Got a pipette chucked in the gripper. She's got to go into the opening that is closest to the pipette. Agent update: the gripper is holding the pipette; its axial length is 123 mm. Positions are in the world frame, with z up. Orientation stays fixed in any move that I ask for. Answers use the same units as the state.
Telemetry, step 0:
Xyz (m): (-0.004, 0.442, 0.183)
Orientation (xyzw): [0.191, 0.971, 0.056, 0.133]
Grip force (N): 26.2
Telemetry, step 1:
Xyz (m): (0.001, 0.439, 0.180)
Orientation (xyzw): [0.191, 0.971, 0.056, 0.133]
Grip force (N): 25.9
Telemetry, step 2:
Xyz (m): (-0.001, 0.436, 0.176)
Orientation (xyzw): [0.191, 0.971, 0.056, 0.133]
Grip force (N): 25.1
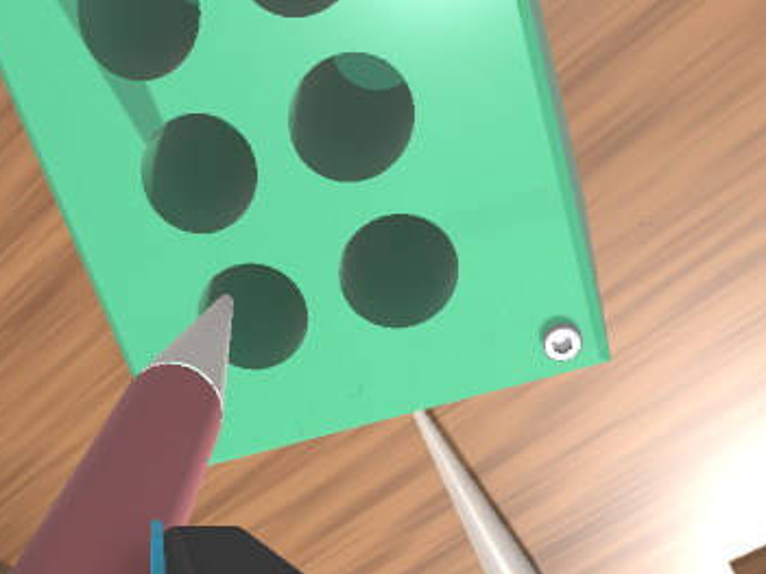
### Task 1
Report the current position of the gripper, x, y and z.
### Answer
(-0.001, 0.436, 0.176)
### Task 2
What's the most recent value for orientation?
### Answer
[0.191, 0.971, 0.056, 0.133]
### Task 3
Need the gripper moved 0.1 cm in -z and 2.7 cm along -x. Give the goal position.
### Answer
(-0.028, 0.436, 0.175)
